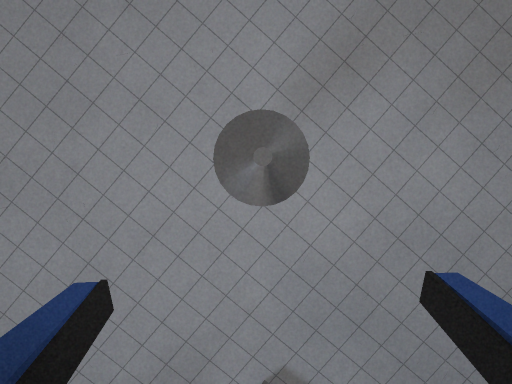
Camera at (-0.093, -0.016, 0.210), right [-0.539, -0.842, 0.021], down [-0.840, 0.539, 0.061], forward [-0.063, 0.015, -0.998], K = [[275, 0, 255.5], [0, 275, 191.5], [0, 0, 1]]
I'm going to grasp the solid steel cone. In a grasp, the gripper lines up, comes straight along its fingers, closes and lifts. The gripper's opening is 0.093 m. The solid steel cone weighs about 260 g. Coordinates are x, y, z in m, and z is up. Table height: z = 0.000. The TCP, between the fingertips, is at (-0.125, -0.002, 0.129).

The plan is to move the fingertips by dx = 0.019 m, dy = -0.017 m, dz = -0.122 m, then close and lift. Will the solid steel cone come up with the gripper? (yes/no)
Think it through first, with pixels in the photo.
Open fingertips: (199, 188) and (325, 186)
Their height above the table: 0.007 m
Way in: clear.
The fingers overlap it by 0.004 m from their tips.
They meet a corner or a slope.
That's too steep for friction to hold.
Answer: no

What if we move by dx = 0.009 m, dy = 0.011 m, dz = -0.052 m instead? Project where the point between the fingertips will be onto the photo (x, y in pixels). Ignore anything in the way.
(232, 242)

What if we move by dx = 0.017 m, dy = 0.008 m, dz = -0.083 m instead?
(232, 215)
